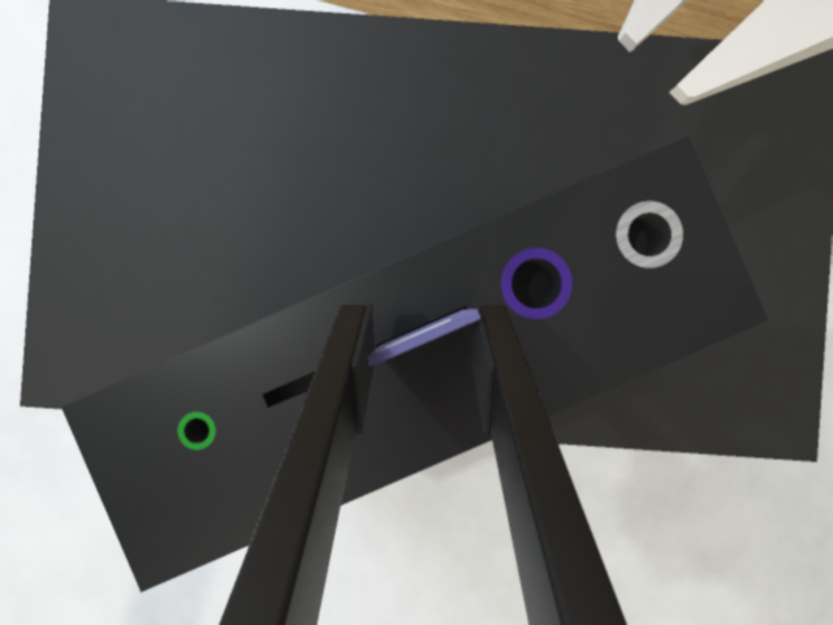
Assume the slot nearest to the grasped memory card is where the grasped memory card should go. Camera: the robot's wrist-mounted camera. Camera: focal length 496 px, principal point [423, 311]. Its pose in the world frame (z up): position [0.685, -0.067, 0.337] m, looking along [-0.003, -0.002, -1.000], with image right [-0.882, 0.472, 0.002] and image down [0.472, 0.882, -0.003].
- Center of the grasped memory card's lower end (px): [423, 331]
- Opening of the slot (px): [423, 332]
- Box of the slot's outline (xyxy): [375, 305, 471, 359]
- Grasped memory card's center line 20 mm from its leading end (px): [423, 335]
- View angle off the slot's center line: 2.3°
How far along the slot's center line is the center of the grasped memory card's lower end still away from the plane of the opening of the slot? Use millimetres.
Hard to tell from nearly end-on: about 0 to 7 mm. A side view would settle it.
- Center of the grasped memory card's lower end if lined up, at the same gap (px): [423, 332]
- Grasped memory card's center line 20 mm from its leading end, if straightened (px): [423, 335]
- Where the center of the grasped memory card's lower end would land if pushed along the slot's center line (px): [423, 331]
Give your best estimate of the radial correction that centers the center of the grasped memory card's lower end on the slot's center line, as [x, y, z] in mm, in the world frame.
[0.0, 0.3, 0.0]
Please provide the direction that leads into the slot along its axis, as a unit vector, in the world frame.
[0.00, 0.00, -1.00]
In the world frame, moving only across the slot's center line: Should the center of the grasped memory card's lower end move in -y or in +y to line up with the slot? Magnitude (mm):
+y, 0.3 mm
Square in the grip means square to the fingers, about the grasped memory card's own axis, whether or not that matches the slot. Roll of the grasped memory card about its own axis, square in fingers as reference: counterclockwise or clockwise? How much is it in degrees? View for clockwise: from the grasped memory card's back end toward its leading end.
Counterclockwise, 23.4°
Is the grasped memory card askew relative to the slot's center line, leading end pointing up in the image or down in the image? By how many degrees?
Up, 0.1°
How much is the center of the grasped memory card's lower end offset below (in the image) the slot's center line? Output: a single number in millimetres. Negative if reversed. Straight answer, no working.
-0.2
